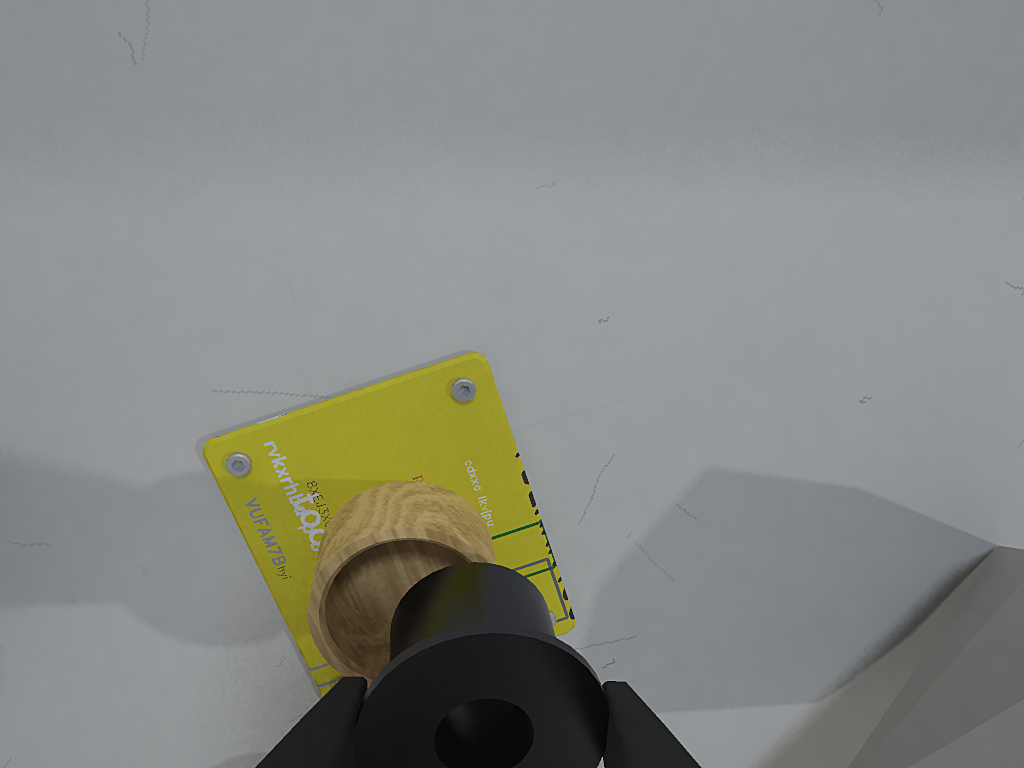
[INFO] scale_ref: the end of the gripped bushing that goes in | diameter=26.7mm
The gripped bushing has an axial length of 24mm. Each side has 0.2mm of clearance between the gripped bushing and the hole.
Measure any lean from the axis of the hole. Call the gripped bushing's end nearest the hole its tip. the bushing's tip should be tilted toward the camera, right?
no
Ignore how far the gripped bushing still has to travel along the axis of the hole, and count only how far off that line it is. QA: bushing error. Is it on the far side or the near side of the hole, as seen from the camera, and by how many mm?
Far side, 2.3 mm
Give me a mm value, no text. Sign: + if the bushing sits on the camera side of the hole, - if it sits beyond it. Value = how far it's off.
-2.3
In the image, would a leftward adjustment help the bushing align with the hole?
Yes
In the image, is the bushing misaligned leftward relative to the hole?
No
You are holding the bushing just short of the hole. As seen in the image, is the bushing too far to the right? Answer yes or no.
Yes
